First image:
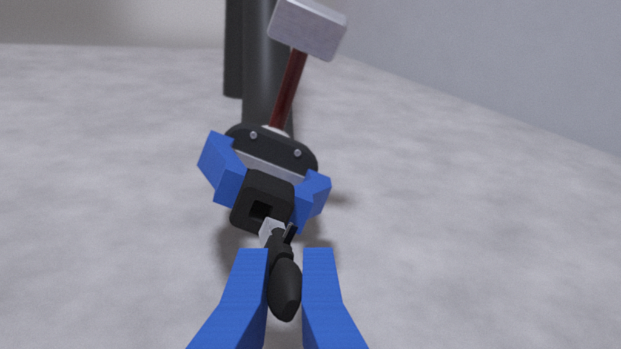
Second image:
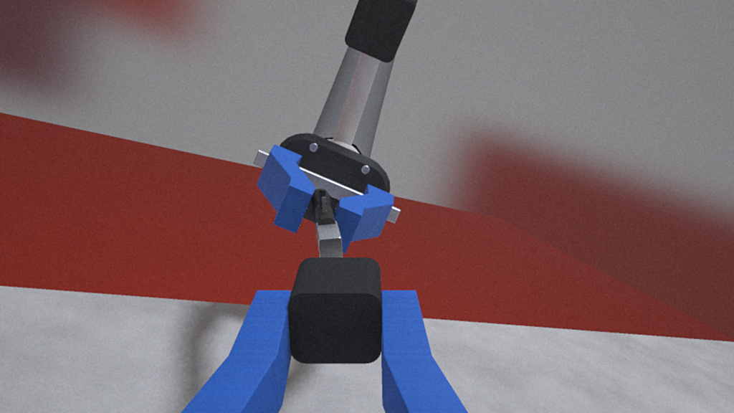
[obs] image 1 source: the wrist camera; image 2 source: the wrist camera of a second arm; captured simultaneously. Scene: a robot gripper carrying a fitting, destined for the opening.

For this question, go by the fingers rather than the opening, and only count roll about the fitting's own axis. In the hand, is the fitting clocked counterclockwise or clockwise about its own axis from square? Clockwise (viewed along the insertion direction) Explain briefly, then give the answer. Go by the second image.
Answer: Across its tip, its midline runs from (319, 250) to (342, 247)
Square in the fingers, that would run from (320, 245) to (341, 252)
So it's rolled about 27° clockwise
Final answer: Clockwise
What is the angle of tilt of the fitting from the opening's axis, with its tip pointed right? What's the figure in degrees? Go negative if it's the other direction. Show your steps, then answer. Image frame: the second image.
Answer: Tip at (330, 248)
50 mm back along its center line: (320, 202)
If it were straight, that would be at (338, 202)
The difference has a component of 18.3 px left
At about 2.35 px/mm, that's 18.3 / 2.35 = 7.8 mm
Its tail end leans asin(7.8 / 50) = 9° that way, so its tip points right
Final answer: 9
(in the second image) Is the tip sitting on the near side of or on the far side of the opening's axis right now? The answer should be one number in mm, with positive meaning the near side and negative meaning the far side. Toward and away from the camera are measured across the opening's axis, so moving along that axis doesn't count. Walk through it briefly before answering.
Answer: The second image: tip at (330, 248), opening at (341, 286)
The first image: tip at (271, 228), opening at (260, 211)
Let g be the gap along the axis, d the offset away from the second image's camera, and s the offset to the right in the second image
s ≈ -5.2 mm
In the second image it looks 12.2 mm out along the axis: 0.46 g - 0.89 d - 0.03 s = 12.2
In the first image it looks 5.3 mm out along the axis: 0.36 g + 0.93 d - 0.03 s = 5.3
Solving: g = 21.1 mm, d = -2.6 mm
Final answer: 2.6
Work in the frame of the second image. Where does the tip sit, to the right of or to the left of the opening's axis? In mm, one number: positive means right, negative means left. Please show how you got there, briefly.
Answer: Tip at (330, 248), opening at (341, 286)
Gap along the axis ≈ 21.4 mm
Pushed straight in, it lands at (326, 276)
Its miss has a component of 17.0 px left
Scale that way ≈ 3.25 px/mm
Offset = 17.0 / 3.25 = 5.2 mm
Final answer: -5.2
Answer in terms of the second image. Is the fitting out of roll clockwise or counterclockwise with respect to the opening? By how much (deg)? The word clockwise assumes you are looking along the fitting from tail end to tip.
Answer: 3° clockwise
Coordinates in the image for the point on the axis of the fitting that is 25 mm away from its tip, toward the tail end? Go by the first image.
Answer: (278, 259)
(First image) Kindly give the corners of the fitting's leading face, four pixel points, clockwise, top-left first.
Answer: (266, 215), (284, 222), (276, 239), (257, 233)
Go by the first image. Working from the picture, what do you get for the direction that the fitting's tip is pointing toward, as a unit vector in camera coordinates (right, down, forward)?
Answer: [-0.18, -0.33, 0.93]
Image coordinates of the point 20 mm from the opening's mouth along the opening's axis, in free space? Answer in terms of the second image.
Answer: (344, 259)
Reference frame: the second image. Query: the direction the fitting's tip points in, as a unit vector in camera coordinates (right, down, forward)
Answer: [0.16, 0.33, -0.93]
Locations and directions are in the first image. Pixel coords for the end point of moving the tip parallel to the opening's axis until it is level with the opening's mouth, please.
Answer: (273, 209)
